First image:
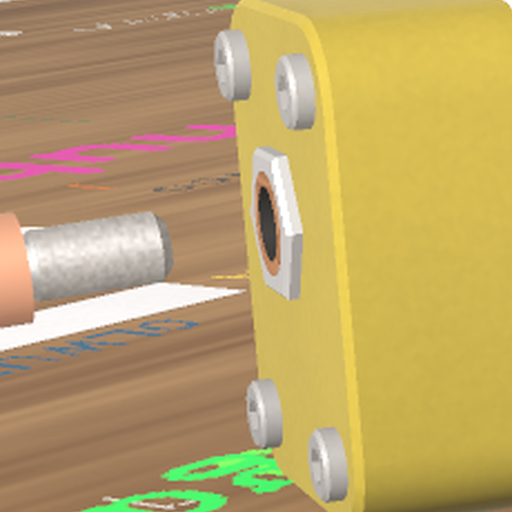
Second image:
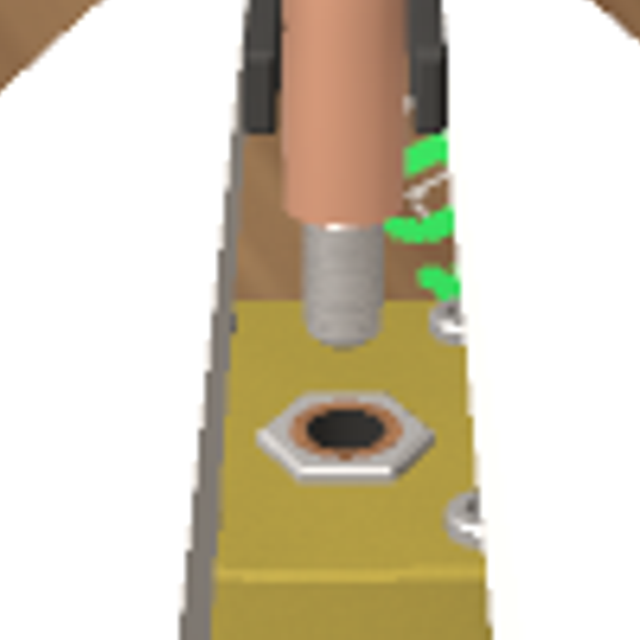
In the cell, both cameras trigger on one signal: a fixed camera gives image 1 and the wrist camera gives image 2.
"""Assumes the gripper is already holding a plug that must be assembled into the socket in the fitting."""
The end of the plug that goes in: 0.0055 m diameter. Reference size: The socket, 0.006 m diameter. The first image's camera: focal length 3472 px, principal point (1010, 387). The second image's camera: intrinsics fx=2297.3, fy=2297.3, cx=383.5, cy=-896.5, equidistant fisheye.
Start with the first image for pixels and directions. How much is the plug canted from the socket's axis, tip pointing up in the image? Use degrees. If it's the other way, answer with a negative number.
2.6
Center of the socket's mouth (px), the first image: (267, 223)
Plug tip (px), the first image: (167, 244)
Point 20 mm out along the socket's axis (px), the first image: (5, 252)
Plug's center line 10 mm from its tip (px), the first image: (35, 265)
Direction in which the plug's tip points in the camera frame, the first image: [0.91, -0.17, 0.39]
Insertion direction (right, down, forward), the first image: [0.91, -0.13, 0.40]
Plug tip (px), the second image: (343, 336)
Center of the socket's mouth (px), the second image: (345, 429)
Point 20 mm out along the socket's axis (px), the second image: (344, 198)
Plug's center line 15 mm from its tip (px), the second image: (344, 153)
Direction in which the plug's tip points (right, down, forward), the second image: [-0.01, 1.00, -0.05]
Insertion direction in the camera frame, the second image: [0.00, 1.00, 0.00]
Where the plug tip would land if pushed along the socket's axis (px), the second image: (344, 424)
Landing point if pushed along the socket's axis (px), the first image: (269, 233)
